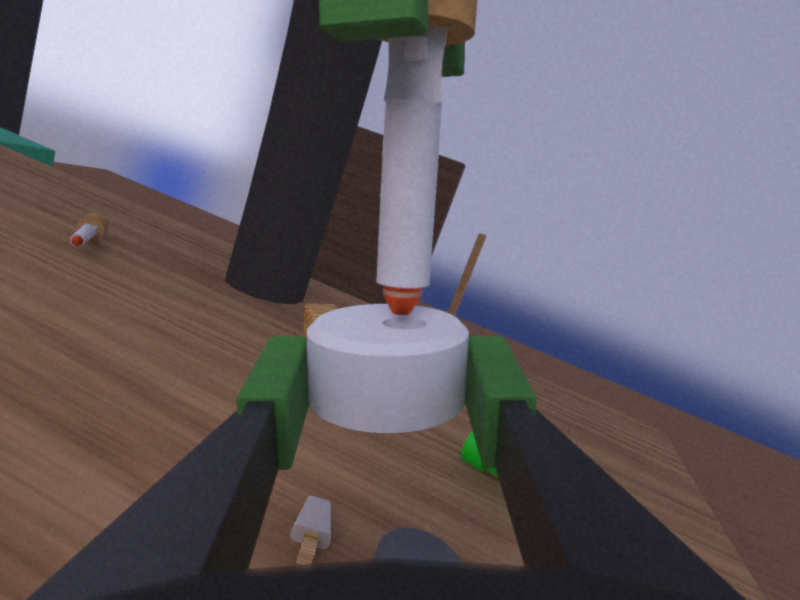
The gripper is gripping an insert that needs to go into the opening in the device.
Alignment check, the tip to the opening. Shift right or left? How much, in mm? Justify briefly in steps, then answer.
Tip at (401, 313), opening at (404, 323)
Gap along the axis ≈ 1.3 mm
Pushed straight in, it lands at (400, 319)
Its miss has a component of 3.6 px left
Scale that way ≈ 5.0 px/mm
Offset = 3.6 / 5.0 = 0.7 mm
Final answer: 0.7 mm right
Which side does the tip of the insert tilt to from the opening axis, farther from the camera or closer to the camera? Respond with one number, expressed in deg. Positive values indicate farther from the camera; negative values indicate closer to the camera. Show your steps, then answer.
If it were straight, the insert would be seen about 75° from end-on
It's seen about 76° from end-on
Its rear end leans 76 - 75 = 1° farther from the camera, so its tip points closer to the camera
Final answer: -1
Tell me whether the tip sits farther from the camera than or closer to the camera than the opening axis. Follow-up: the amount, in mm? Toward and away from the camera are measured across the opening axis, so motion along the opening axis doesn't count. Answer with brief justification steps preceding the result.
Tip at (401, 313), opening at (404, 323)
Gap along the axis ≈ 1.3 mm
Pushed straight in, it lands at (400, 319)
Its miss has a component of 3.7 px farther from the camera
Scale that way ≈ 1.36 px/mm
Offset = 3.7 / 1.36 = 2.7 mm
Final answer: 2.7 mm farther
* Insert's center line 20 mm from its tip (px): (407, 213)
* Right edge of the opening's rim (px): (426, 323)
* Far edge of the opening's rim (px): (404, 317)
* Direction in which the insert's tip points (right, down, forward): [-0.06, 0.97, 0.23]
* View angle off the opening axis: 74°
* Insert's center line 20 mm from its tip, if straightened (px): (402, 212)
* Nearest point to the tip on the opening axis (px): (404, 316)
